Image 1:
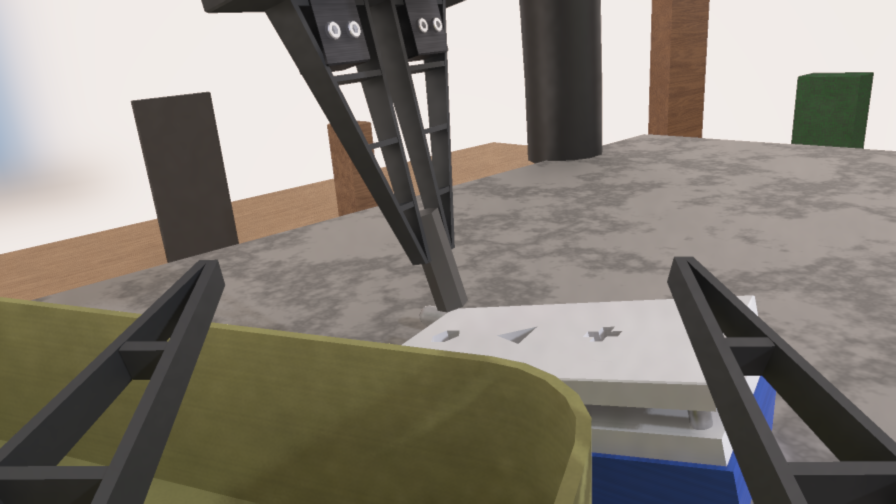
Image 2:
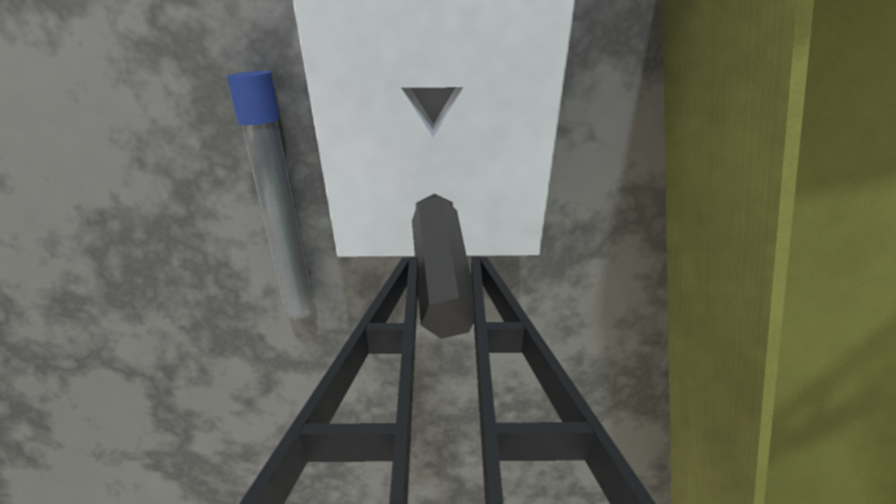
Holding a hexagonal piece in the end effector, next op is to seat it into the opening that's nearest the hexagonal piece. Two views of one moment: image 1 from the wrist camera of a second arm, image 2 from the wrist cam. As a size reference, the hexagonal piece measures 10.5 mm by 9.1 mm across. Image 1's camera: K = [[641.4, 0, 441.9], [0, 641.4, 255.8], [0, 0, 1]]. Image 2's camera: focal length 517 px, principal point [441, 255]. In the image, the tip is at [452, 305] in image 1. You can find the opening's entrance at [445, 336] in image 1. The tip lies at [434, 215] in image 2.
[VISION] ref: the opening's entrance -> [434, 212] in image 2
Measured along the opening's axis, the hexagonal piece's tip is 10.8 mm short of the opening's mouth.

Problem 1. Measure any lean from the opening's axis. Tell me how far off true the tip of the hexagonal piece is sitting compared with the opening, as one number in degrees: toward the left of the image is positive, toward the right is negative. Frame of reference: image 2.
5°
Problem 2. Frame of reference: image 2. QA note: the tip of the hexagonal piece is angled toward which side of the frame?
Left
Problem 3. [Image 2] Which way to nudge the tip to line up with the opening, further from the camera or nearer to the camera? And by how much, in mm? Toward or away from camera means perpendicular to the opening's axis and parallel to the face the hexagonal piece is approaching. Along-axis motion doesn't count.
6.4 mm further
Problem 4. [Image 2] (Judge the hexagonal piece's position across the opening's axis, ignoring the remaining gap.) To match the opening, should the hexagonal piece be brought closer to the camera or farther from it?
Farther
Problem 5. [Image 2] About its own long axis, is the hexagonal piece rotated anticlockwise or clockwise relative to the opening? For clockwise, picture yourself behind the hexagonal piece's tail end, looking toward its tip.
Clockwise
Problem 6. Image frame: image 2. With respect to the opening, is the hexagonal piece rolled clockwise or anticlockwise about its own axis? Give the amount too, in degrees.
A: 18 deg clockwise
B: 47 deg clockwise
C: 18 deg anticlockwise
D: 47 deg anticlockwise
A
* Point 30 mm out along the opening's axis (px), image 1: [422, 250]
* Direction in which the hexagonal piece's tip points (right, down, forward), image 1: [0.31, 0.91, 0.27]
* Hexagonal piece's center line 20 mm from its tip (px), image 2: [443, 274]
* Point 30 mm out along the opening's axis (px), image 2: [433, 295]
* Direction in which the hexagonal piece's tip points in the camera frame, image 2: [-0.10, -0.63, 0.77]
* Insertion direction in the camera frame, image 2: [0.00, -0.63, 0.78]
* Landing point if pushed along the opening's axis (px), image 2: [434, 190]
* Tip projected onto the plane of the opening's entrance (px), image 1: [461, 336]
